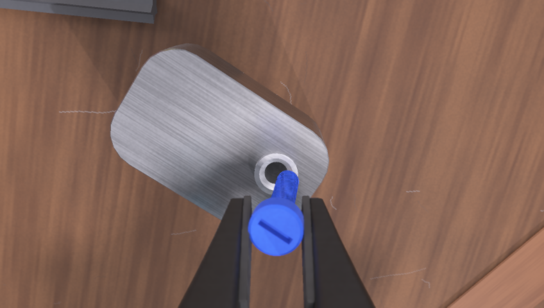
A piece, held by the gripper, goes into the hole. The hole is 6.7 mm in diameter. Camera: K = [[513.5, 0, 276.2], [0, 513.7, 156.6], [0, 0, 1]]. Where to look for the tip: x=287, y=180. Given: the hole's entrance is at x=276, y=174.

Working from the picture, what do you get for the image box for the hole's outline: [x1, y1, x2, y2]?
[264, 163, 287, 185]

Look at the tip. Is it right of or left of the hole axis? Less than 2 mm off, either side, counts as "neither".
Right

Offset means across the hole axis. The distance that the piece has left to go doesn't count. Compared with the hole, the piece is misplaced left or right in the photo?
Right

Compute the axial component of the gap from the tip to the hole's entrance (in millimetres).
8.3 mm

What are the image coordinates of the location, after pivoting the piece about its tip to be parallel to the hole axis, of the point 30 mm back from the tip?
x=290, y=224

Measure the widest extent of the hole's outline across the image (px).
23 px

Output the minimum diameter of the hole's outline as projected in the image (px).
22 px

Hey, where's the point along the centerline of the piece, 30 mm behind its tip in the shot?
x=277, y=223

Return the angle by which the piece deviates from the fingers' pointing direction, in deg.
33°

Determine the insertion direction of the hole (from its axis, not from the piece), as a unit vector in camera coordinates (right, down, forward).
[0.00, -0.27, 0.96]

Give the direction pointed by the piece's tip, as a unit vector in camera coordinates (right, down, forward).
[0.10, -0.26, 0.96]

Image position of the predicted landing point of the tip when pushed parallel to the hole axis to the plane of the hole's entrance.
x=287, y=171

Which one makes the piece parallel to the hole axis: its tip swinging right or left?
Left
